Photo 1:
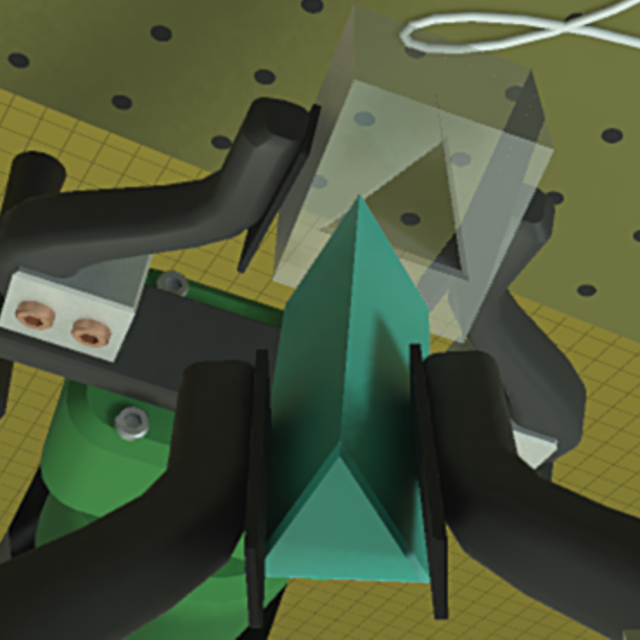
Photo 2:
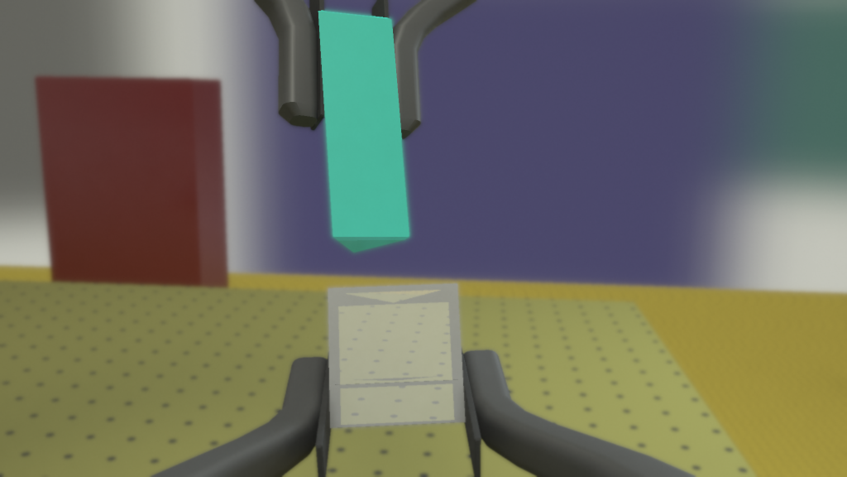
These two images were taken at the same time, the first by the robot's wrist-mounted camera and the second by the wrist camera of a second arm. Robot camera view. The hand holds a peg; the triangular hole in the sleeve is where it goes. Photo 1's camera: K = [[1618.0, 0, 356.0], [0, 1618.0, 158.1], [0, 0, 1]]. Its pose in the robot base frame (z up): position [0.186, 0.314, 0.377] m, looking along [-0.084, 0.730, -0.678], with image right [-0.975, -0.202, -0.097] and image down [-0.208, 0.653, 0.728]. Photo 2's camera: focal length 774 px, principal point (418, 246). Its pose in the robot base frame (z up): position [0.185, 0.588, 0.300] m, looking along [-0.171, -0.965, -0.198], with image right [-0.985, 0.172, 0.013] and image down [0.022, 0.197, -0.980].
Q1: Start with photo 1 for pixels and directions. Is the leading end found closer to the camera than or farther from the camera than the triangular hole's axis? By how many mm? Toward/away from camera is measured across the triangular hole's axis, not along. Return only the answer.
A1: farther, 0.9 mm
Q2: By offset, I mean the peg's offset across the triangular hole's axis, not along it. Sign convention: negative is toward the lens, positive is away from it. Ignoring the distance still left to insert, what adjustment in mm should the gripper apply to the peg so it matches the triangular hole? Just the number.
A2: -0.9
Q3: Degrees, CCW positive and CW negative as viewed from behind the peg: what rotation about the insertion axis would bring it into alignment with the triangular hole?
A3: -20°
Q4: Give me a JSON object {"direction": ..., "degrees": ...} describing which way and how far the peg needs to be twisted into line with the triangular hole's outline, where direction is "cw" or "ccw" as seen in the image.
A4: {"direction": "cw", "degrees": 20}
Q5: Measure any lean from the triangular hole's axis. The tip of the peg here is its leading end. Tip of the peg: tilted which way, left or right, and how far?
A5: 2° to the right
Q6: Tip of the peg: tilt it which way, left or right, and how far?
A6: 2° to the left
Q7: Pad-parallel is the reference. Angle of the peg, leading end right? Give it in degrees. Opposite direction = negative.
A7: 4
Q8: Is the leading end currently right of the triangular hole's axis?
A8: no
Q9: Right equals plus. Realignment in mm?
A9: 5.8 mm
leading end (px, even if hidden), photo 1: (358, 267)
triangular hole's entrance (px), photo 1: (410, 216)
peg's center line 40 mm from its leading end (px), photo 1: (341, 494)
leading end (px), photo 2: (365, 244)
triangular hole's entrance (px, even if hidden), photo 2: (393, 295)
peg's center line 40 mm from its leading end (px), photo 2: (351, 49)
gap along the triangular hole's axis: 9.5 mm
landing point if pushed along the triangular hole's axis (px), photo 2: (366, 294)
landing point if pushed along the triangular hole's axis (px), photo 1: (357, 225)
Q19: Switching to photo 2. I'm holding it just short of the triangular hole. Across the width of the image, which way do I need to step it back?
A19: To the right.
